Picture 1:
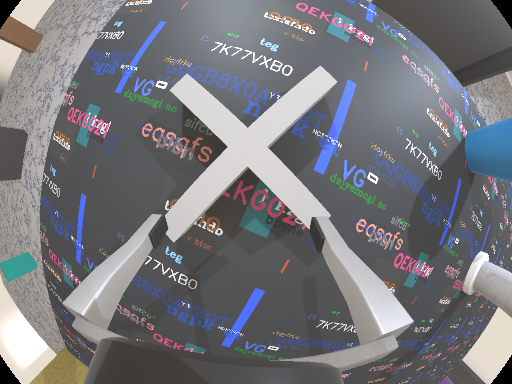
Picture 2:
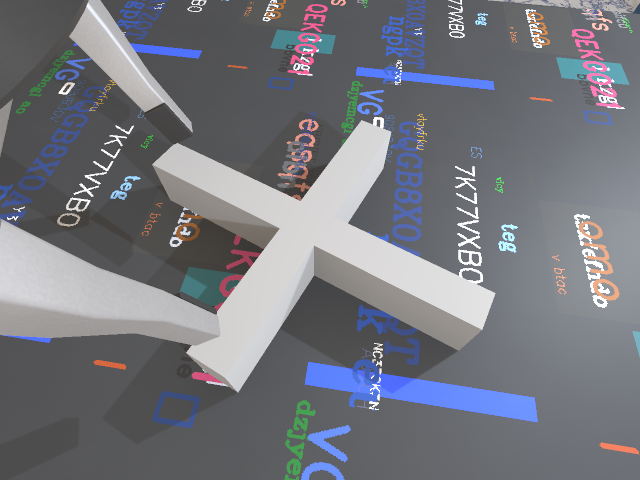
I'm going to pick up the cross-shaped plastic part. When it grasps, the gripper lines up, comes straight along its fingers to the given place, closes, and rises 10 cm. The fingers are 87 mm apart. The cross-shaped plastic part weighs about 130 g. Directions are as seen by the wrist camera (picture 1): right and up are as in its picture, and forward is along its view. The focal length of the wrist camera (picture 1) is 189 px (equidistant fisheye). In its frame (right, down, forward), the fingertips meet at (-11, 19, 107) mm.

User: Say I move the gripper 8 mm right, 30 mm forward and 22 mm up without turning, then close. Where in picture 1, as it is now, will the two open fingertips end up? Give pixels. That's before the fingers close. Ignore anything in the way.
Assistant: (193, 187) and (309, 188)

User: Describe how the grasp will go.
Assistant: A finger hits the cross-shaped plastic part on the way in.

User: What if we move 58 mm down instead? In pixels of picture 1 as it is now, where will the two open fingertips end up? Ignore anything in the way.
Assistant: (176, 303) and (303, 307)

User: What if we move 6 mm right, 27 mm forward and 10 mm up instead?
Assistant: (190, 203) and (307, 204)

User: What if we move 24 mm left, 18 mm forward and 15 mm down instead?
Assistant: (150, 235) and (267, 241)

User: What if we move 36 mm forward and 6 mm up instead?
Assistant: (187, 207) and (297, 208)

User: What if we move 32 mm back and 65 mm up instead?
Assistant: (145, 97) and (324, 92)

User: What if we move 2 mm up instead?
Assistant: (166, 218) and (310, 220)
